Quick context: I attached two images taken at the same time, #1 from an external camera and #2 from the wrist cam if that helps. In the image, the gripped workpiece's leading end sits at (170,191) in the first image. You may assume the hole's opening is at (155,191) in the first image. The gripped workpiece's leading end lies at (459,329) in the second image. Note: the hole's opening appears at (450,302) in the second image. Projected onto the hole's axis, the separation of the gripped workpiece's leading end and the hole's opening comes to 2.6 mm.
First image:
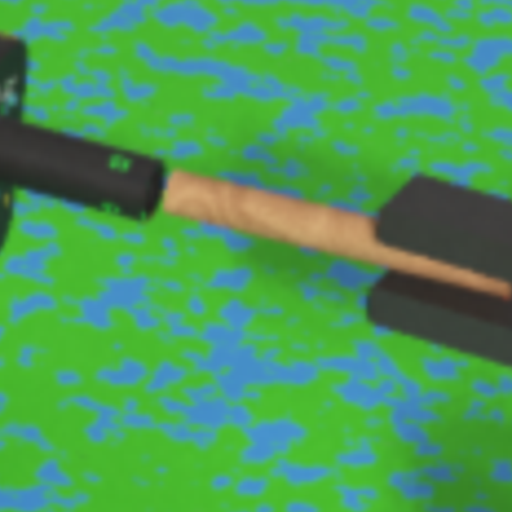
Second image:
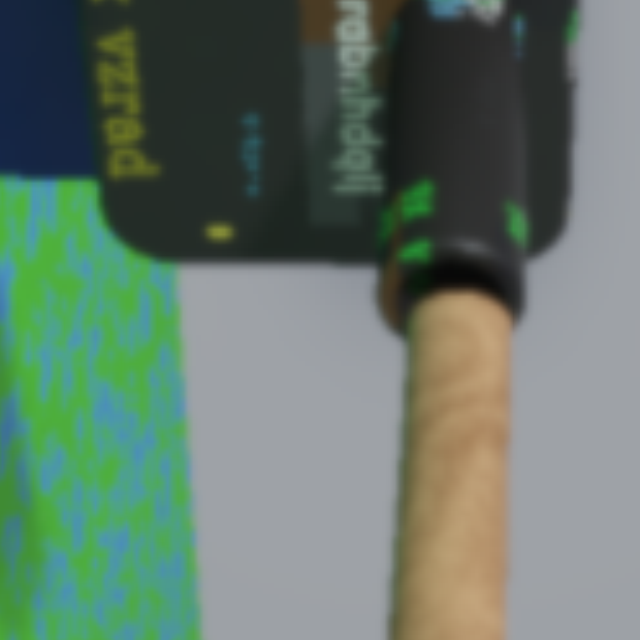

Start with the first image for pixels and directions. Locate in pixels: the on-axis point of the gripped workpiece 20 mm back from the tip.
(281,218)

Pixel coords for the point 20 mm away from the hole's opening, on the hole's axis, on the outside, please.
(262,221)

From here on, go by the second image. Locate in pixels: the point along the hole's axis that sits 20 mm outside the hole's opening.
(447,494)

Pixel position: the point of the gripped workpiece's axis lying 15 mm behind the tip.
(452,488)

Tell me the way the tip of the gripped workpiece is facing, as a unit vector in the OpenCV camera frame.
[0.04, -0.67, 0.74]

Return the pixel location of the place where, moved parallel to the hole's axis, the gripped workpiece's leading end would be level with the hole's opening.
(459,305)

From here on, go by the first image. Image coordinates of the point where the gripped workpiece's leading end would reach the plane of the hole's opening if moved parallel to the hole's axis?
(156,187)

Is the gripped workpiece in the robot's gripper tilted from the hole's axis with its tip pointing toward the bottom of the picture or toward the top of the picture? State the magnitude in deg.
1.7 degrees down

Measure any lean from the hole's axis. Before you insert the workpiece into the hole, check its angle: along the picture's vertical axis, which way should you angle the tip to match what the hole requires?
Up

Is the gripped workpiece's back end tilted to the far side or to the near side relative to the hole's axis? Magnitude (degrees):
5.7 degrees to the far side

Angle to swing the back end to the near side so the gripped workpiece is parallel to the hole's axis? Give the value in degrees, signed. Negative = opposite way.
+5.7
